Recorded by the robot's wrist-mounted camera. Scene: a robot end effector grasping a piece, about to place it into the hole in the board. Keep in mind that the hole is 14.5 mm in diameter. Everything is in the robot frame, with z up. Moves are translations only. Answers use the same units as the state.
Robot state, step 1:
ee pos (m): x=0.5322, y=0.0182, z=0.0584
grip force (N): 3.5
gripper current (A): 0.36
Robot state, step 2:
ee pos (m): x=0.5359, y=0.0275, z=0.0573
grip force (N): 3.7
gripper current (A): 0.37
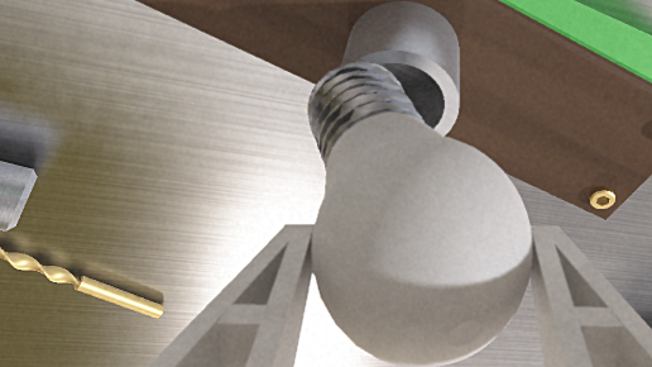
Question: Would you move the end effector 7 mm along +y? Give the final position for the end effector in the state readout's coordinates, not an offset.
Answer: x=0.5359, y=0.0345, z=0.0573
